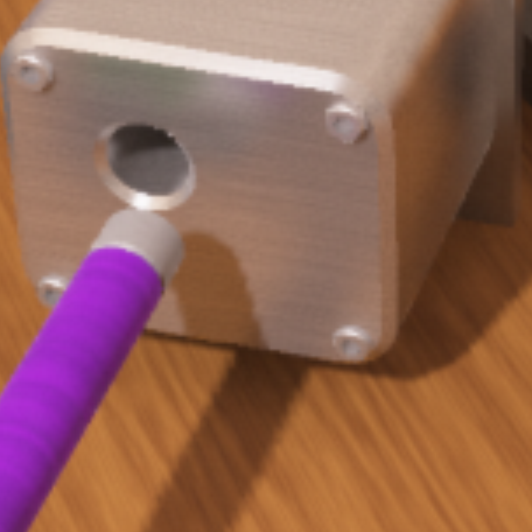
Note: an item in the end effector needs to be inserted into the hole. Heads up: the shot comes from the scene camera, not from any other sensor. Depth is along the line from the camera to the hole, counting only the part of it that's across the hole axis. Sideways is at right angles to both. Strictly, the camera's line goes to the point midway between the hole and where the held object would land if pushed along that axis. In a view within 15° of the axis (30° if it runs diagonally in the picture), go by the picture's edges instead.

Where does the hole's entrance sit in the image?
(144, 165)
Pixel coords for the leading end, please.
(147, 238)
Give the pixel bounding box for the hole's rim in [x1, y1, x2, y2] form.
[102, 128, 185, 202]
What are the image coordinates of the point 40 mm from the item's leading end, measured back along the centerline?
(30, 435)
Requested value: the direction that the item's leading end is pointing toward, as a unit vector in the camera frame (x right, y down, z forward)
[0.18, -0.60, 0.78]
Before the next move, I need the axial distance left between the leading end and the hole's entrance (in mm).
11.8 mm
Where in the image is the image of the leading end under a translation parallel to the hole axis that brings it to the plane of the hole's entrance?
(179, 186)
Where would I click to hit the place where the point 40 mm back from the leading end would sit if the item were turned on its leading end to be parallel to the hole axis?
(24, 434)
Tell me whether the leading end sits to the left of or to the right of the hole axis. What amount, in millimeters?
right, 5.1 mm
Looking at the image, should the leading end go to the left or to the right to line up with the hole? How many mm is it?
left, 5.1 mm
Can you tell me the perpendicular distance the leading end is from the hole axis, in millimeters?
5.1 mm
